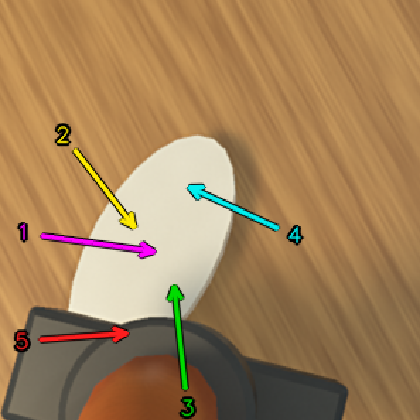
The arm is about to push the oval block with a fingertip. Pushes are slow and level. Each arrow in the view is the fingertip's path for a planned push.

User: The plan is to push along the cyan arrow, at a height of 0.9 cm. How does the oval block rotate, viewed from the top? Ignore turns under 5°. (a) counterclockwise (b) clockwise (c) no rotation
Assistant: a
